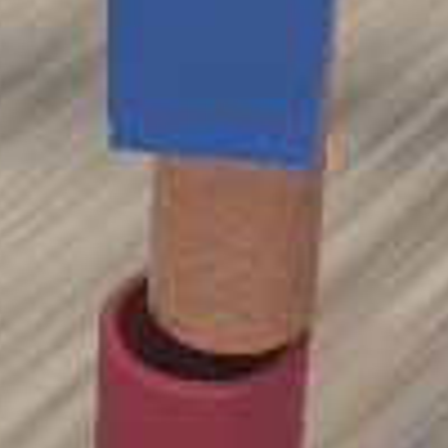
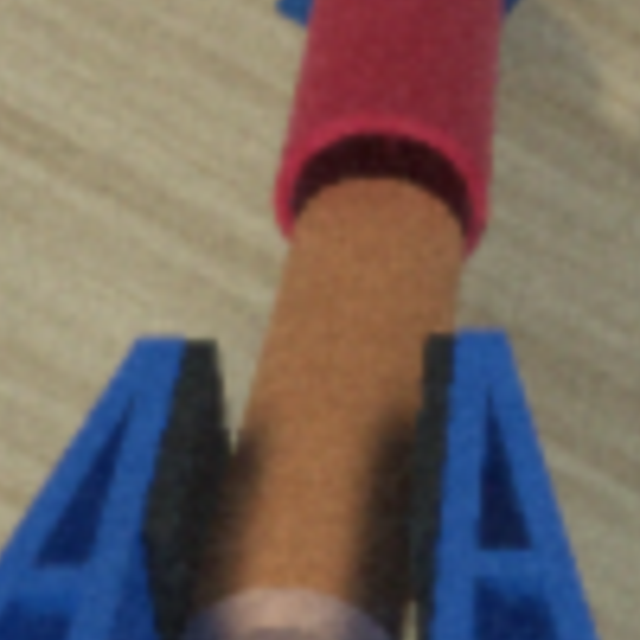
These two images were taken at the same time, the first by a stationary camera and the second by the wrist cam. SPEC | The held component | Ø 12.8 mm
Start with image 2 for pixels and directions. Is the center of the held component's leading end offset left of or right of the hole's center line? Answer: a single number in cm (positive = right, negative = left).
+0.03
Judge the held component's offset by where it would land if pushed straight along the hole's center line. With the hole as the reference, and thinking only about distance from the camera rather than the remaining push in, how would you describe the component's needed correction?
Closer to the camera
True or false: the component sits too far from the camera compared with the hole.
True
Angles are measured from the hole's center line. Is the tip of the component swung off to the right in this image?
Yes.
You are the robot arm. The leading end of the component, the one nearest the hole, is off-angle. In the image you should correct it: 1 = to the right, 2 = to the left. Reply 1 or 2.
2
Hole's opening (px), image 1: [205, 323]
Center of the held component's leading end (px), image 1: [231, 311]
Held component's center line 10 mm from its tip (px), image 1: [237, 209]
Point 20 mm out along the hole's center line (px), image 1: [216, 109]
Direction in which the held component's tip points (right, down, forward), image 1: [-0.06, 0.85, 0.52]
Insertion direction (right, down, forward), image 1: [-0.06, 0.87, 0.49]
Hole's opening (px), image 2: [381, 208]
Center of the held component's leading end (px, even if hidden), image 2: [380, 239]
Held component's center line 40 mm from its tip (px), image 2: [303, 599]
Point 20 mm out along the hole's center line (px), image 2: [359, 365]
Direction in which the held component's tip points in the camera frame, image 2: [-0.05, -0.50, 0.86]
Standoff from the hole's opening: 0.13 cm
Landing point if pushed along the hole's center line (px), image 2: [382, 229]
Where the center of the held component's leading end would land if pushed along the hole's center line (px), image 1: [230, 325]
